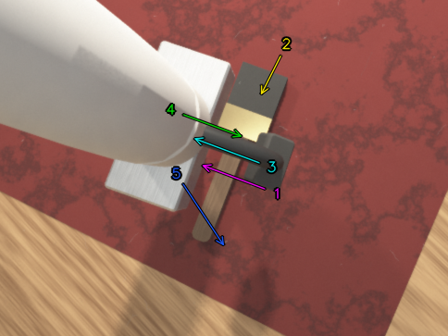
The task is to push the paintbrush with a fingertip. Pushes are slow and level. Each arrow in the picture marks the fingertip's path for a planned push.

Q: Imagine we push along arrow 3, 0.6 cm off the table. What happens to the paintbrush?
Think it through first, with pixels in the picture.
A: The push goes from (259, 162) to (195, 138).
In the picture, it goes mostly left.
The center of mass is at (240, 135).
The push's line passes below the center of mass.
Pushing left, below the center of mass, turns it clockwise.
Answer: It slides, and turns clockwise by about 40° (seen from above).
